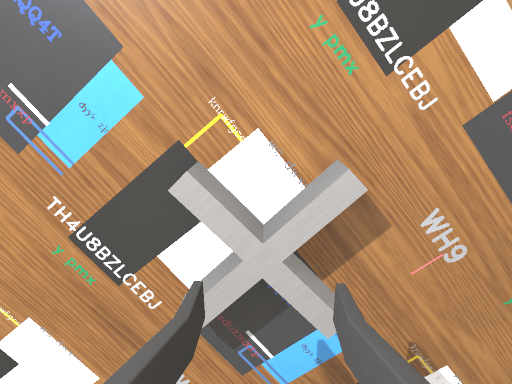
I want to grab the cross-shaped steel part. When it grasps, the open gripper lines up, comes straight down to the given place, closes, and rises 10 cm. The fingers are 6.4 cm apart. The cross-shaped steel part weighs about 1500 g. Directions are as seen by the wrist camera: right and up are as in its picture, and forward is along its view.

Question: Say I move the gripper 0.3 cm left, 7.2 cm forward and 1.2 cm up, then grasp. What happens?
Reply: It's held firmly, and lifts cleanly.

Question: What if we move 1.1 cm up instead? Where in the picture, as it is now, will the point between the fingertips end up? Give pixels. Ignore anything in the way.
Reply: [268, 278]

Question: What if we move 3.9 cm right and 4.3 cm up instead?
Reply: [347, 213]

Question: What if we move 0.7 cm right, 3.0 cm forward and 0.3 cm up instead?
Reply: [278, 278]

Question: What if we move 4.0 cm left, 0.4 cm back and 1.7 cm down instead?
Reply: [185, 339]
